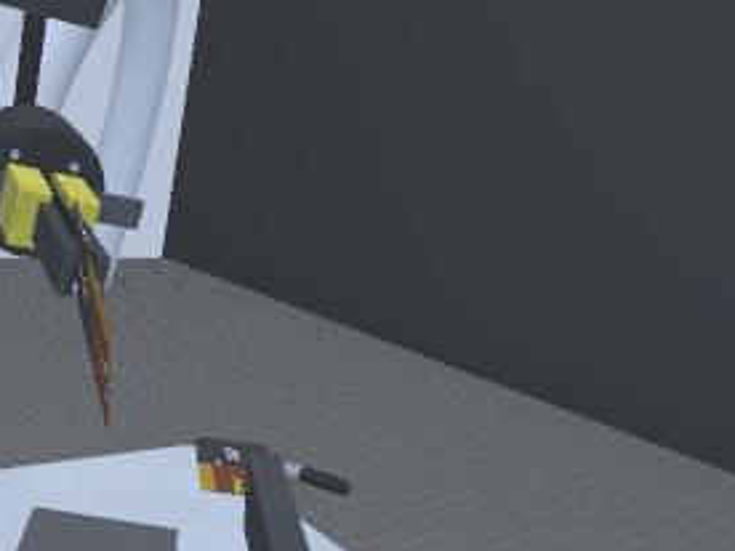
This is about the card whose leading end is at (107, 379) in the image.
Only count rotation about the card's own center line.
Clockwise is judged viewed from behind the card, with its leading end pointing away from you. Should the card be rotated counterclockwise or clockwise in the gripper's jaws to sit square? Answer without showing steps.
Counterclockwise
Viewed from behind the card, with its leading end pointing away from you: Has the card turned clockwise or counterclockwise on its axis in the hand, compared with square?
Clockwise
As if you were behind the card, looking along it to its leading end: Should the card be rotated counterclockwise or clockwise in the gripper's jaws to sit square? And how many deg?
17.5 degrees counterclockwise
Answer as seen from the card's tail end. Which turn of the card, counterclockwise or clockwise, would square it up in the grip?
Counterclockwise
